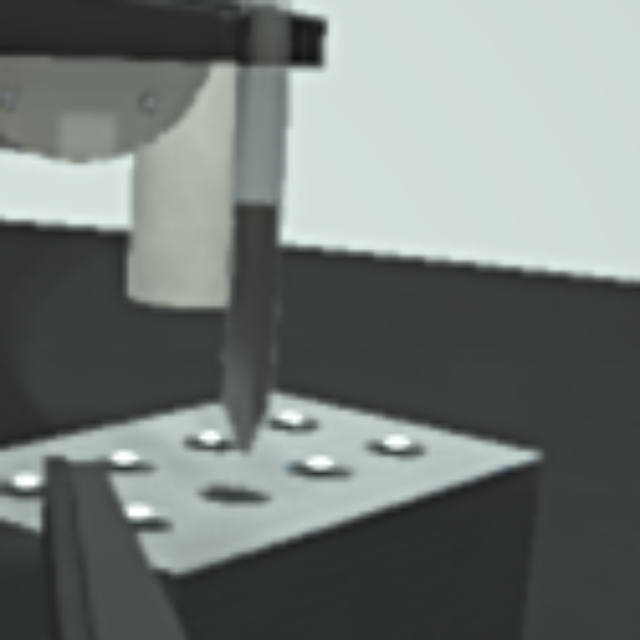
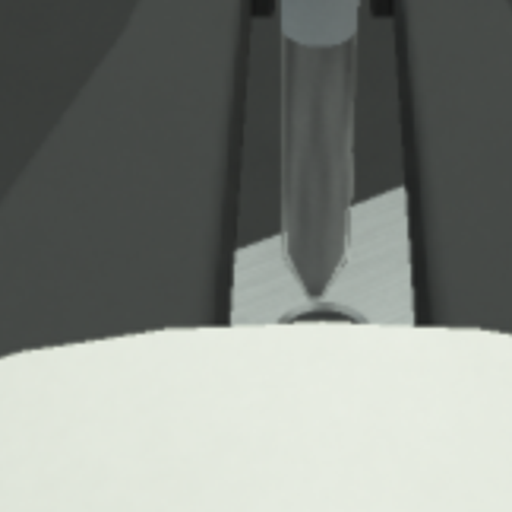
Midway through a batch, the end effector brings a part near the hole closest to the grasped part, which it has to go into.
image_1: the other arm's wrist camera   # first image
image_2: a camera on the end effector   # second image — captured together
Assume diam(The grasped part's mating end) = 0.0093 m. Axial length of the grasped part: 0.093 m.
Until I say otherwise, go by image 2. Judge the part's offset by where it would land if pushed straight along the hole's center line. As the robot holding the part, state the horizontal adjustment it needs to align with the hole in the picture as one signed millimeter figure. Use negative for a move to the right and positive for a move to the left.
-1.3 mm
